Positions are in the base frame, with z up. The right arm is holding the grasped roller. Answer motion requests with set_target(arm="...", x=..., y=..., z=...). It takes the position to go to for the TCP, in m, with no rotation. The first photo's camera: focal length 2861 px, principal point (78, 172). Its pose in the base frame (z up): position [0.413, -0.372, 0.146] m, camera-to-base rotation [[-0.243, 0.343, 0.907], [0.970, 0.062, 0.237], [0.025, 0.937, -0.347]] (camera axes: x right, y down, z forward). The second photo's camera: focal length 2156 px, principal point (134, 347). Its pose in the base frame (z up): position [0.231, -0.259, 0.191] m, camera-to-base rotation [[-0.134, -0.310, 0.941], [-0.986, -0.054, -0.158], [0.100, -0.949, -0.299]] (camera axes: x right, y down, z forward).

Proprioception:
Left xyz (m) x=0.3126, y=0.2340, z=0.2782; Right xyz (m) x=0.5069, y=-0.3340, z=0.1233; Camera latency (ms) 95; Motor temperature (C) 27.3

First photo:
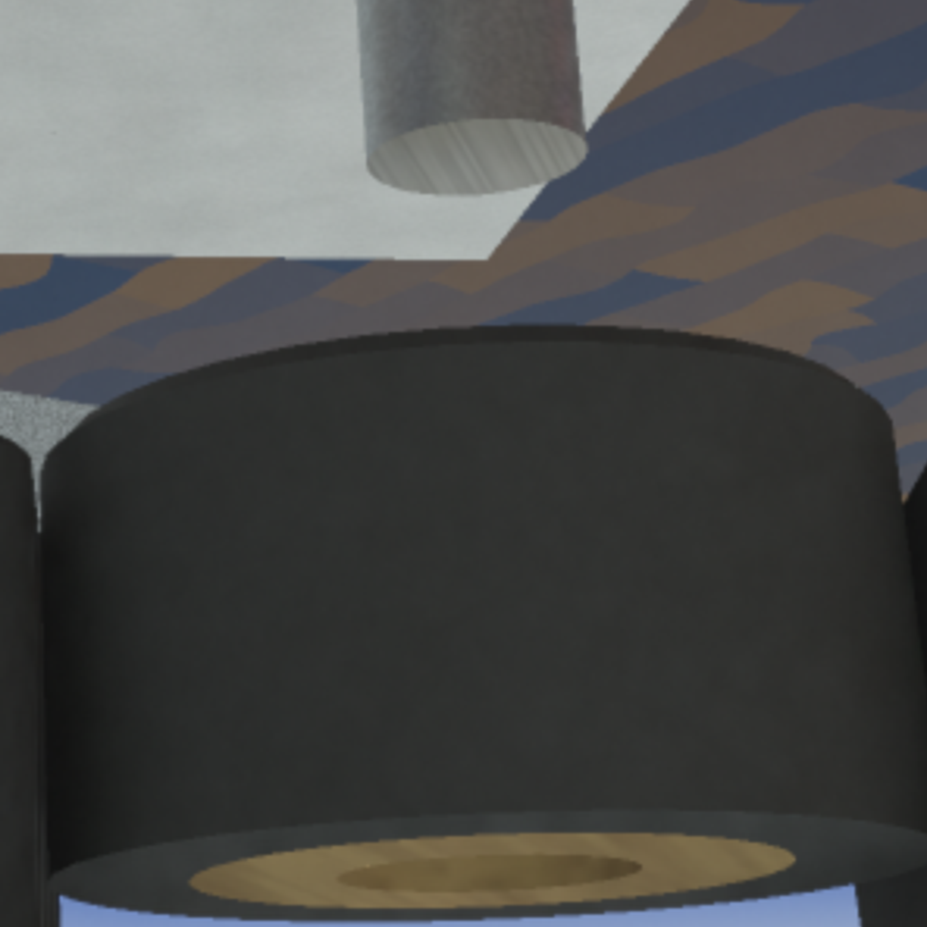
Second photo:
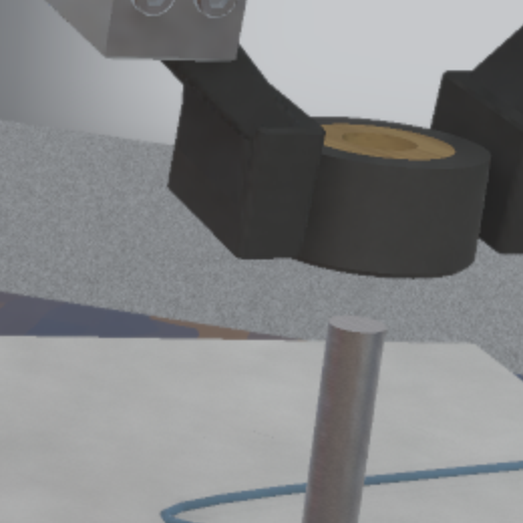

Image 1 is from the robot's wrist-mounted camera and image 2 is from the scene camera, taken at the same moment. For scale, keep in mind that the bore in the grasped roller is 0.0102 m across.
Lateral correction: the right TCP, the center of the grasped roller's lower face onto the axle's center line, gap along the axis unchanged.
set_target(arm="right", x=0.5041, y=-0.3337, z=0.1233)
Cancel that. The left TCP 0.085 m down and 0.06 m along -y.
set_target(arm="left", x=0.3126, y=0.1740, z=0.1932)
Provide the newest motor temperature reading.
27.3 C
